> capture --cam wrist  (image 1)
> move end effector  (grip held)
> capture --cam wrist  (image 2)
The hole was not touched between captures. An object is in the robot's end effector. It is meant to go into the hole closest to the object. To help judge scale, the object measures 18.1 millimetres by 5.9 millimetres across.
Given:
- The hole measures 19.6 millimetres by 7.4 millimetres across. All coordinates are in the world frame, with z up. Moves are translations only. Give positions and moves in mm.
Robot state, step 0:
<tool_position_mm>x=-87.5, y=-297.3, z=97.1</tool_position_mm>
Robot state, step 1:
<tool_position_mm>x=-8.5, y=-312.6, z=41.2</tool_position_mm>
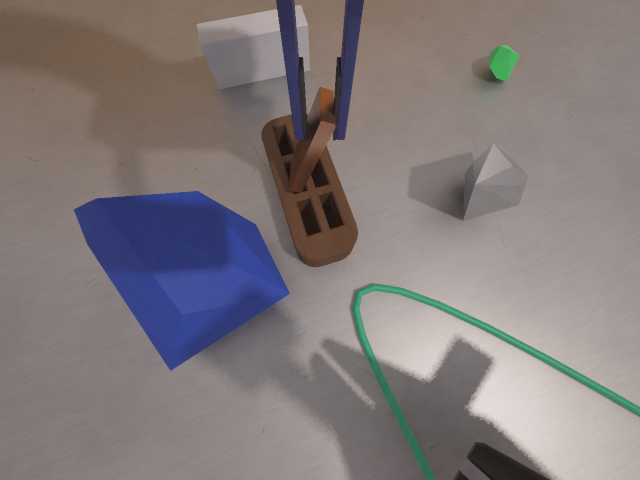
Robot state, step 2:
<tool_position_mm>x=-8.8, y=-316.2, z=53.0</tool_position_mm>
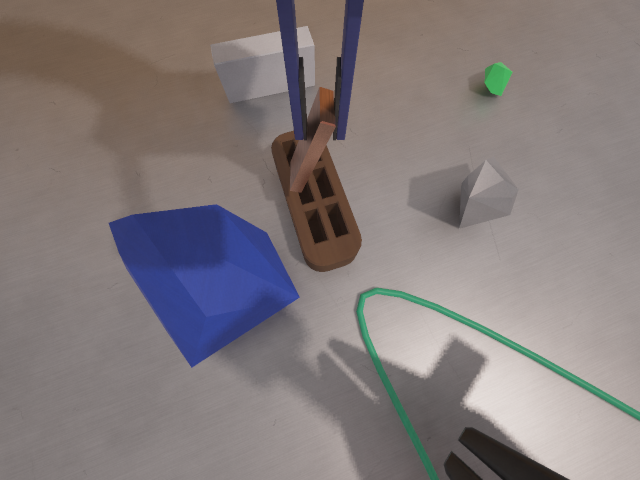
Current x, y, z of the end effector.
x=-8.8, y=-316.2, z=53.0
